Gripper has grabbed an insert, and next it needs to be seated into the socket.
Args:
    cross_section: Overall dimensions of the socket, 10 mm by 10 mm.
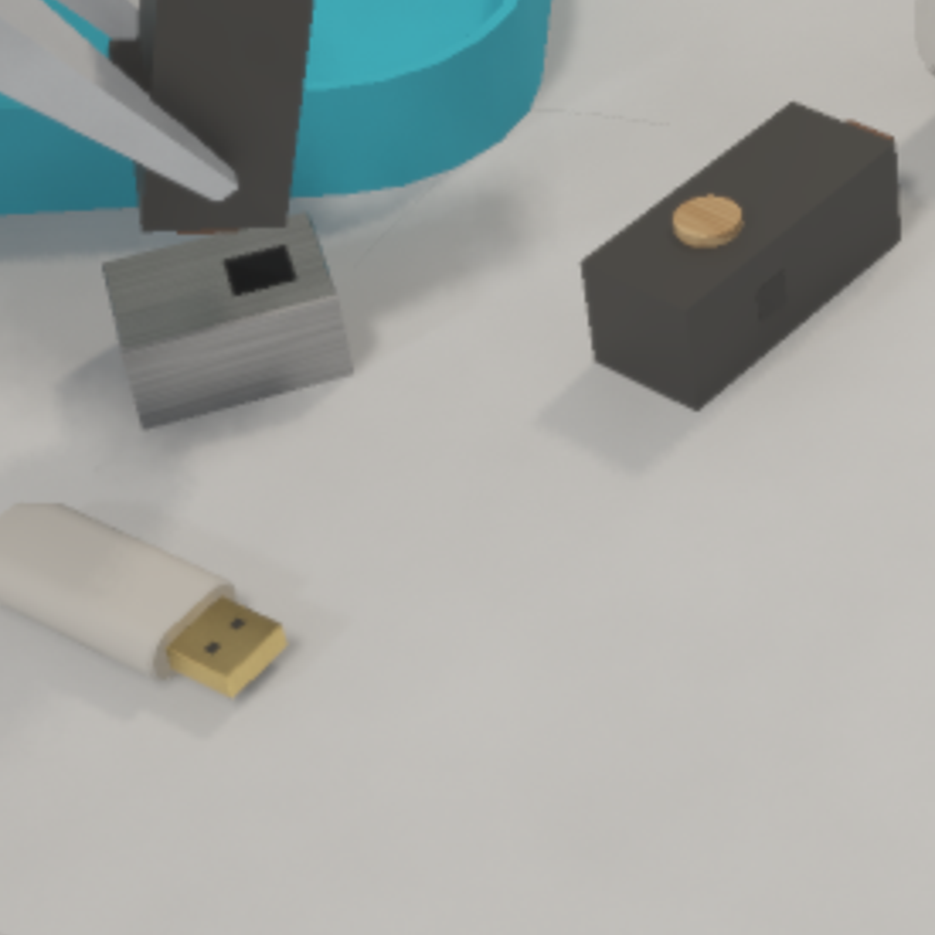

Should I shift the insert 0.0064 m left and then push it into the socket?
Not yet. That move goes the wrong way. Swing the insert's rear end 12.4 deg left and 14.6 deg away from the camera, pivoting on its tip. Turn it 4.4 deg counterclockwise, as seen from its rear end. Move the insert 0.0064 m right. Then push it straight in.

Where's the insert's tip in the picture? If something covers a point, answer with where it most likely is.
(204, 212)

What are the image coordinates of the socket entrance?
(259, 270)

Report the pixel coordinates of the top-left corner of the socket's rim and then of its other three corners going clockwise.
(224, 260), (284, 245), (295, 279), (234, 295)

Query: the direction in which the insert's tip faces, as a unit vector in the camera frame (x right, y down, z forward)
[-0.21, 0.69, 0.70]

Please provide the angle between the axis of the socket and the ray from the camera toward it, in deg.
54.0 deg

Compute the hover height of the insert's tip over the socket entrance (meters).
0.0134 m

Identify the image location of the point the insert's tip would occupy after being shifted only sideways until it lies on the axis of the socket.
(244, 203)

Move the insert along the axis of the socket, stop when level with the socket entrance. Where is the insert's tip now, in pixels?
(220, 278)
